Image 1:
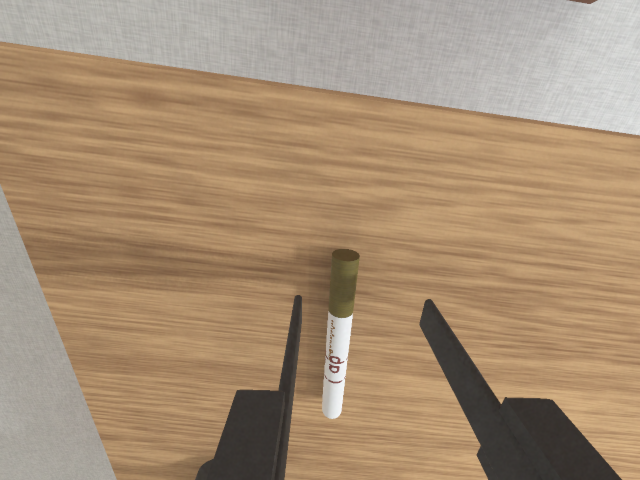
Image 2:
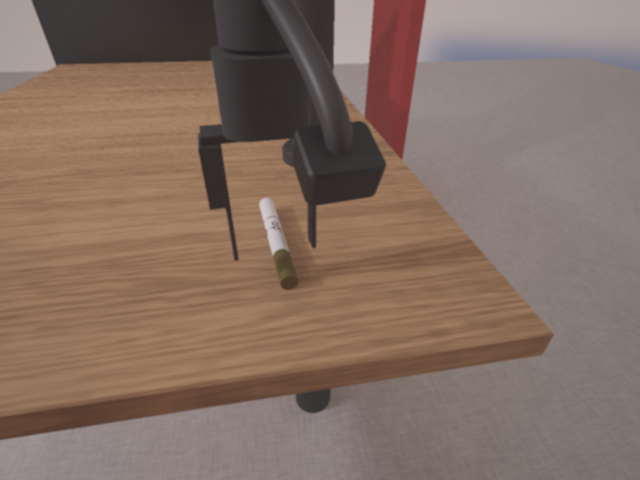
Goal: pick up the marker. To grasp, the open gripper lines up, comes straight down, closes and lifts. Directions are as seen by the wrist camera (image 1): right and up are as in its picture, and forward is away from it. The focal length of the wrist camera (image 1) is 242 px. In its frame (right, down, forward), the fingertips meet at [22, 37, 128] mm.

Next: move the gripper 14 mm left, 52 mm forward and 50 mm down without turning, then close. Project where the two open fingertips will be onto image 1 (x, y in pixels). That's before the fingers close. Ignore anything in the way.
[288, 355] and [372, 358]

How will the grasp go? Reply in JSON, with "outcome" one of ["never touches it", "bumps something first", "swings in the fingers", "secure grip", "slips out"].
{"outcome": "secure grip"}
